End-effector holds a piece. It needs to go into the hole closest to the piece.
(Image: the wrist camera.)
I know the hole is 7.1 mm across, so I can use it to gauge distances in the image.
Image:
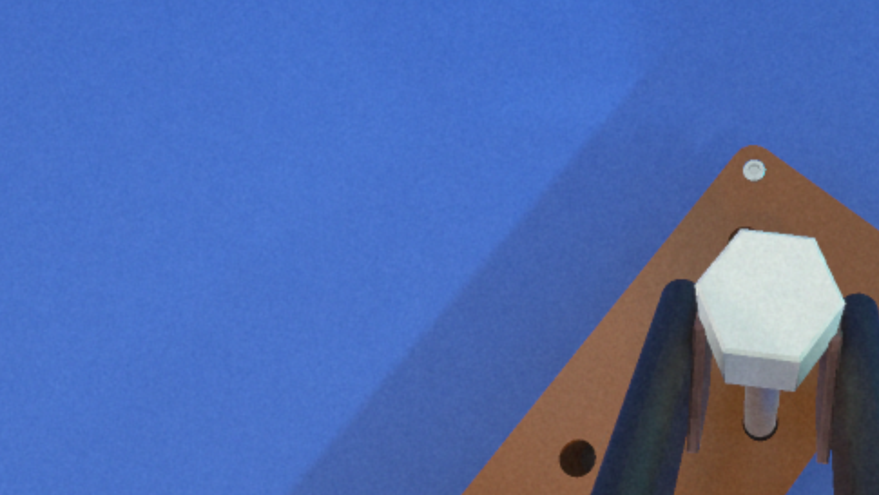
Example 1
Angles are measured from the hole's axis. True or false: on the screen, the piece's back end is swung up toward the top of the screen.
True

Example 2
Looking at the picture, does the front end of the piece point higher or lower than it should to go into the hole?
lower
